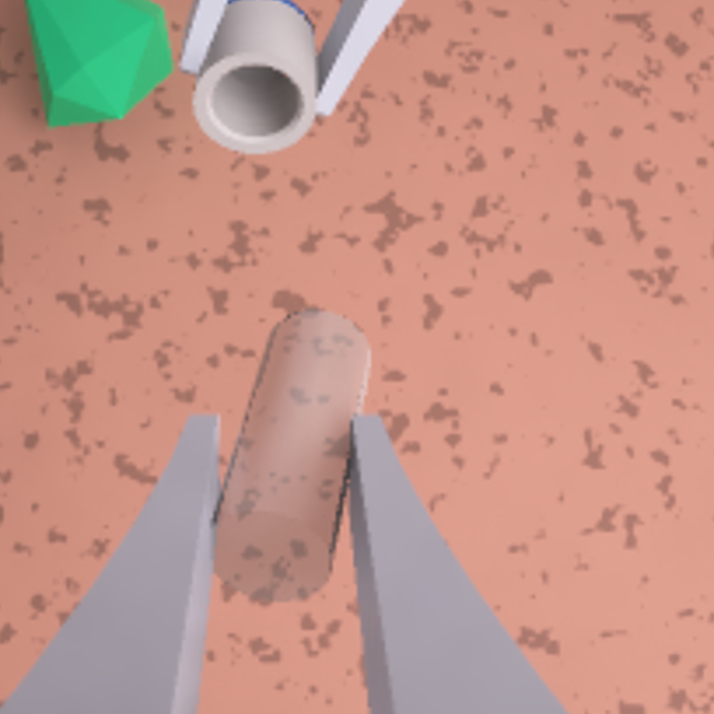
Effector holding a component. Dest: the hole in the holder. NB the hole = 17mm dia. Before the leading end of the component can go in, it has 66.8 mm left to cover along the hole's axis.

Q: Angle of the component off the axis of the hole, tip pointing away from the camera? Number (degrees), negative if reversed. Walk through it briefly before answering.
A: If it were straight, the component would be seen about 46° from end-on
It's seen about 37° from end-on
Its tail end leans 46 - 37 = 9° towards the camera, so its tip points away from the camera
=> 9

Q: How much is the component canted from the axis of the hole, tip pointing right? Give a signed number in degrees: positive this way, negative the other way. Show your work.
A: Tip at (319, 350)
30 mm back along its center line: (286, 482)
If it were straight, that would be at (322, 511)
The difference has a component of 36.9 px left
At about 7.51 px/mm, that's 36.9 / 7.51 = 4.9 mm
Its tail end leans asin(4.9 / 30) = 9° that way, so its tip points right
=> 9

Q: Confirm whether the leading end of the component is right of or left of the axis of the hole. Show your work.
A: Tip at (319, 350), hole at (255, 104)
Gap along the axis ≈ 66.8 mm
Pushed straight in, it lands at (314, 97)
Its miss has a component of 59.0 px right
Scale that way ≈ 5.2 px/mm
Offset = 59.0 / 5.2 = 11.3 mm
=> Right

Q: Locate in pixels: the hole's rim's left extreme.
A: (211, 104)

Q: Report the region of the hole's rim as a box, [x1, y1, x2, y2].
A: [211, 68, 299, 139]

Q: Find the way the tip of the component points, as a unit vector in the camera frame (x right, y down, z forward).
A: [0.15, -0.55, 0.82]

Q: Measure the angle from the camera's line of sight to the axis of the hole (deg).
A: 35

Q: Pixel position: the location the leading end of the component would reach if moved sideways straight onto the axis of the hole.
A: (244, 357)
